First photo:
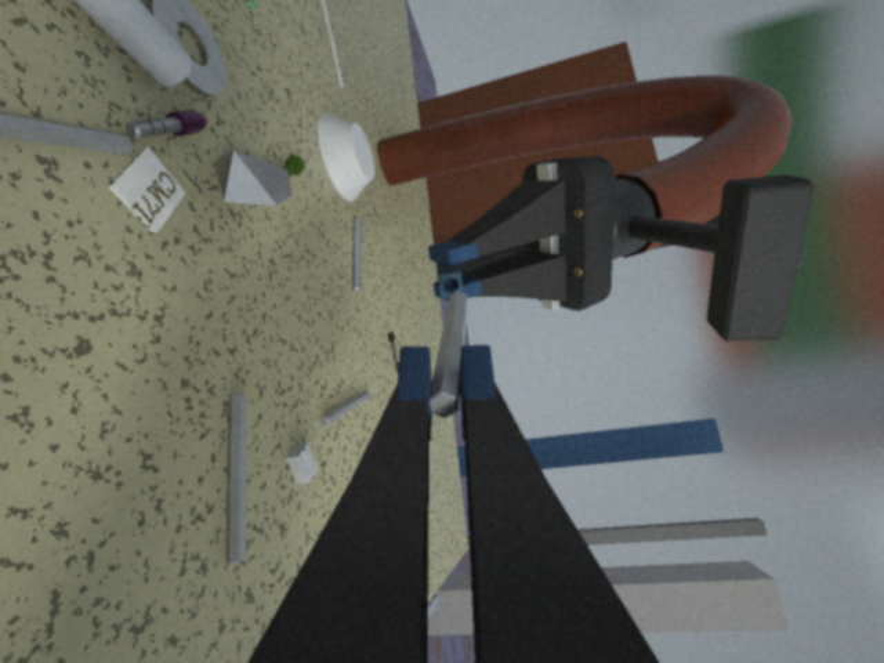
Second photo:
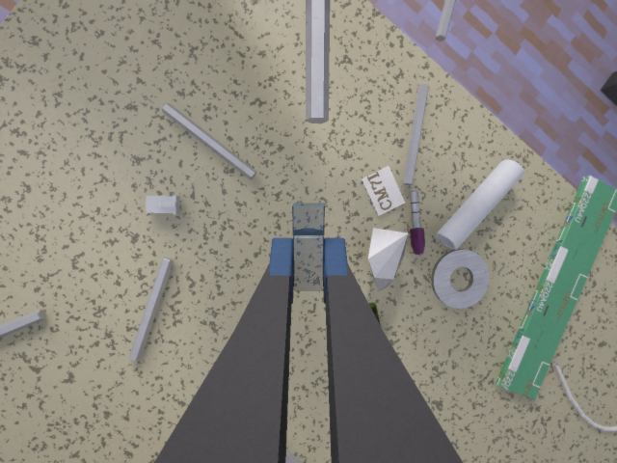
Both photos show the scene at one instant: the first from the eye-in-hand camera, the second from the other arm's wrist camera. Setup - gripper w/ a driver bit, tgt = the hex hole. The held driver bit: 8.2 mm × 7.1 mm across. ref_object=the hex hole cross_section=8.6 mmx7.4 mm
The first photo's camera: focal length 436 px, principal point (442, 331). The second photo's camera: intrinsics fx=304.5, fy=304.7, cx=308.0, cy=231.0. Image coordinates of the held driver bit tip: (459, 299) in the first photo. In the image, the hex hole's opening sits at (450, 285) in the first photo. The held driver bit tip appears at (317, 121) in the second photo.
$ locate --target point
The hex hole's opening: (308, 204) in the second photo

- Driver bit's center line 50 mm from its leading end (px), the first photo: (450, 355)
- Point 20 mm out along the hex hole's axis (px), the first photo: (451, 299)
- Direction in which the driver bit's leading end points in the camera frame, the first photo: [0.09, -0.41, 0.91]
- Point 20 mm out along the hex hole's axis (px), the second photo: (308, 150)
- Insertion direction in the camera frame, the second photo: [0.00, 0.98, 0.20]
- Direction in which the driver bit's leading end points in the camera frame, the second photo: [-0.01, 0.99, 0.11]
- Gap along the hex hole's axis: 29.6 mm
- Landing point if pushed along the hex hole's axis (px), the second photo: (316, 205)
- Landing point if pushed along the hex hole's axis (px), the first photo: (456, 278)
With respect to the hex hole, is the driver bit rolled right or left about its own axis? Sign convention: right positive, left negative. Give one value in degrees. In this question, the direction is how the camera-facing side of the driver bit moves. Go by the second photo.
0
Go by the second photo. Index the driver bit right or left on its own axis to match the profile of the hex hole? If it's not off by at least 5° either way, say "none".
none
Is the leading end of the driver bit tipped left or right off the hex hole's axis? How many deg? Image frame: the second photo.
0°
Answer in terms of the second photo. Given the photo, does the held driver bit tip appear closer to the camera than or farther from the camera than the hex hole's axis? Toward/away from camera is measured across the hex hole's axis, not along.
Closer
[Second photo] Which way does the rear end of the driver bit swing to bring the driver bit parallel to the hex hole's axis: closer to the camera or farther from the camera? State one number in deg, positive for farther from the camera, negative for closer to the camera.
-5
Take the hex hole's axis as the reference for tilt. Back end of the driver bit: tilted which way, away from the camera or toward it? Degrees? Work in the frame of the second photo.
Away from the camera, 5°
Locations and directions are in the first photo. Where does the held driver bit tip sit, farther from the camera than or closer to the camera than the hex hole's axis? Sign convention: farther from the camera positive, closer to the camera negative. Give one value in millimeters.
-3.1
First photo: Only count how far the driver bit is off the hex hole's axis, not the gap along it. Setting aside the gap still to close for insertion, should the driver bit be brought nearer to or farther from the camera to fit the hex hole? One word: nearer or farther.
farther
